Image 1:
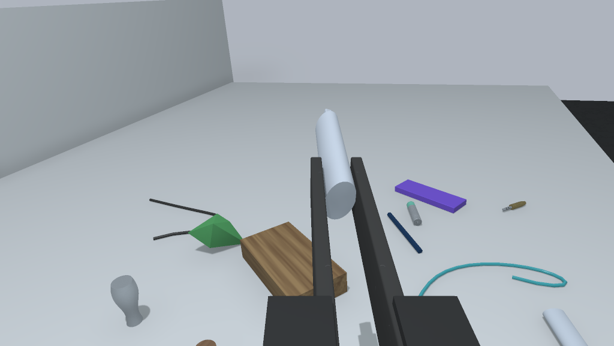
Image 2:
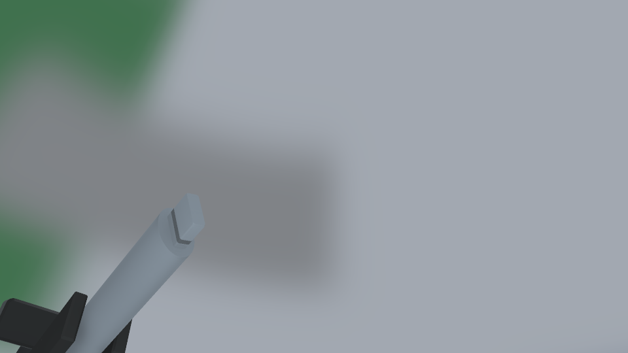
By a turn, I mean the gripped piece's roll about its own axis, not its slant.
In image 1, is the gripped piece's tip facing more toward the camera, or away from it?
away

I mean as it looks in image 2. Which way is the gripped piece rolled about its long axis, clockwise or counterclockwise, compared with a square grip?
counterclockwise

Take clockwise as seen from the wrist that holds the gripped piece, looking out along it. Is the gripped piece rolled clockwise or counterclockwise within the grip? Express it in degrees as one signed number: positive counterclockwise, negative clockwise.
-18
